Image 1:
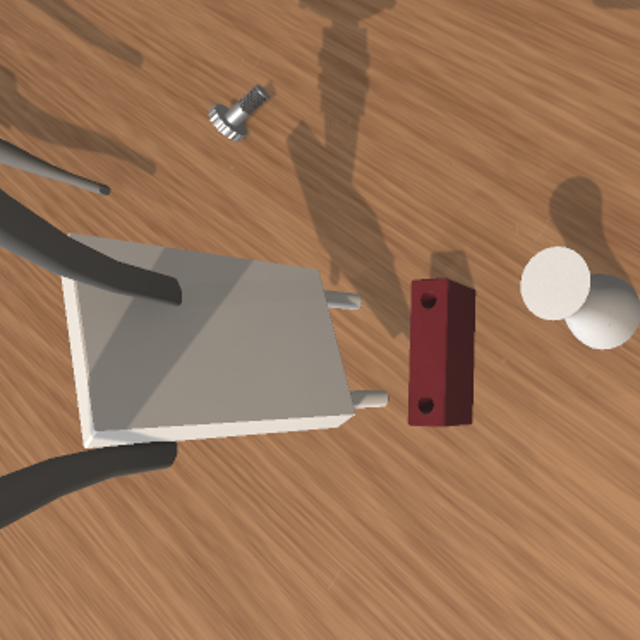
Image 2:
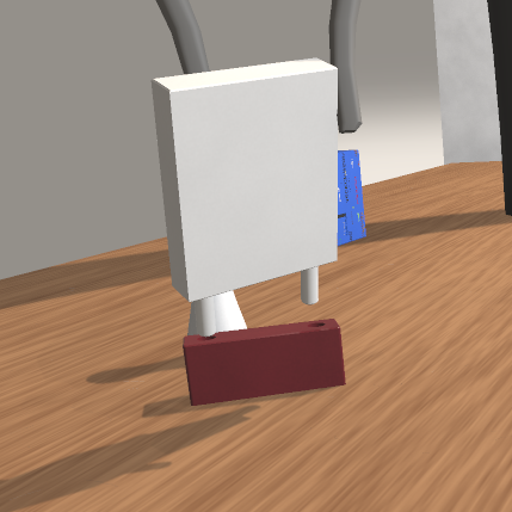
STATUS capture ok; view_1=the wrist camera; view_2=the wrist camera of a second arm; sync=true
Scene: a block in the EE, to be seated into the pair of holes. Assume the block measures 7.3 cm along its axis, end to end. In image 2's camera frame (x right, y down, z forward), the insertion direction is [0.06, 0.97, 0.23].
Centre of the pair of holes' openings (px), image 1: (427, 352)
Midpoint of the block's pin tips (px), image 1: (371, 348)
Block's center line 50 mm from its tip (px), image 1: (194, 342)
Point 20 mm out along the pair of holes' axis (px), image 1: (389, 346)
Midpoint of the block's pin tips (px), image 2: (260, 316)
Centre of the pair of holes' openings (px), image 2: (262, 331)
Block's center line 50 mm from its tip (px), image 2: (252, 157)
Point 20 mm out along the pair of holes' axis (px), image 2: (254, 268)
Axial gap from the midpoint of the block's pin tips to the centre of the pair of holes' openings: 8.0 mm
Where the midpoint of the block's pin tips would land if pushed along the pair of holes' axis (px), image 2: (263, 342)
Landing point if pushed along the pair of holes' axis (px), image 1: (387, 351)
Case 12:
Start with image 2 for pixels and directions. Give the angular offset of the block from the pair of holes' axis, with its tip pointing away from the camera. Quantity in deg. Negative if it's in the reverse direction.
19
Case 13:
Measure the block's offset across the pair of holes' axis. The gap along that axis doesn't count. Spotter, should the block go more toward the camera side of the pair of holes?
No
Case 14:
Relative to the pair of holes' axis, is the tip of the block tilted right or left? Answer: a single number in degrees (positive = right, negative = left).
-3
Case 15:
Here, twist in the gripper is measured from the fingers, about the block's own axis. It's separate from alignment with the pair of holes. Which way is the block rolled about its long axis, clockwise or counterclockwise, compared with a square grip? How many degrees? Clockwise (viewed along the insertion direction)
Counterclockwise, 24 degrees
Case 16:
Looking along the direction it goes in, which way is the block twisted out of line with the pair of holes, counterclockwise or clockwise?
It's twisted 24° counterclockwise out of line.
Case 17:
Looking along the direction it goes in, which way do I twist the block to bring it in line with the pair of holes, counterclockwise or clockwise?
Twist it 24° clockwise.
